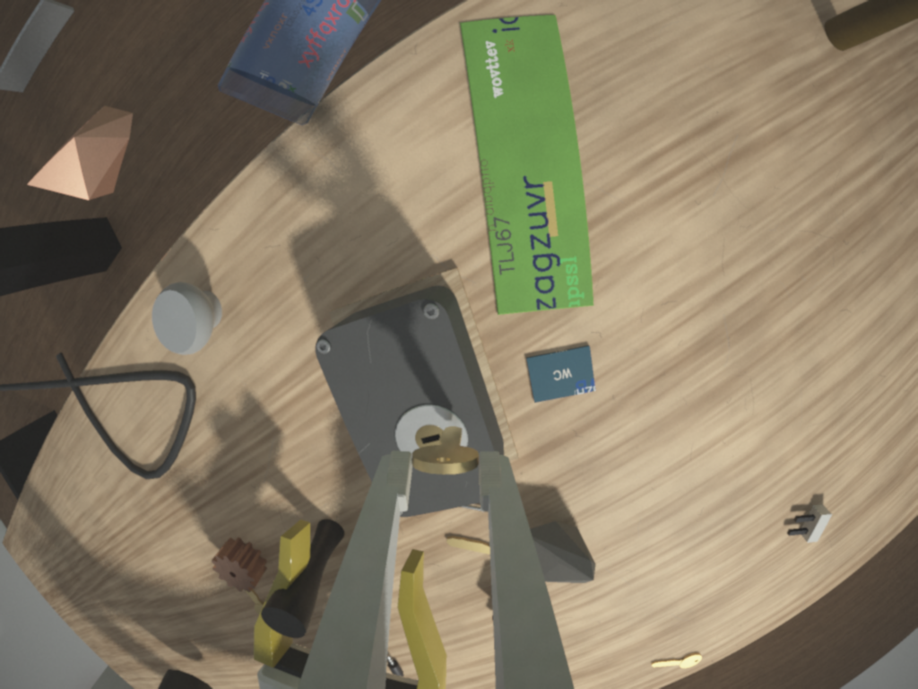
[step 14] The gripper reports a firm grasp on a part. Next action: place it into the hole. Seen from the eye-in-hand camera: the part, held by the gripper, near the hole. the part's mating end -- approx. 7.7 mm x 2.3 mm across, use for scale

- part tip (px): x=452, y=429
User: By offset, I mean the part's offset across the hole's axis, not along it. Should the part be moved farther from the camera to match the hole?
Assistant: Yes
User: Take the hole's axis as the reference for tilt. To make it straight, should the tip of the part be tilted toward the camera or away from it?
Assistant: The tip should be tilted 13.6° toward the camera.
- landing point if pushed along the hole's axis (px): x=453, y=425
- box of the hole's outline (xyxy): [420, 433, 441, 444]
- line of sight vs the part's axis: 13.8°
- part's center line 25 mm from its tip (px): x=448, y=445
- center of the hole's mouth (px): x=431, y=439
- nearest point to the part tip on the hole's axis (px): x=429, y=442
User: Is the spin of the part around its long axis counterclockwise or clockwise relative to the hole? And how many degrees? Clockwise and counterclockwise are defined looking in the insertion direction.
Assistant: 17.6° clockwise
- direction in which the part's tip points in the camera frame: [0.05, -0.04, 1.00]
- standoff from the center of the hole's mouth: 3 mm
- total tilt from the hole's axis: 13.6°
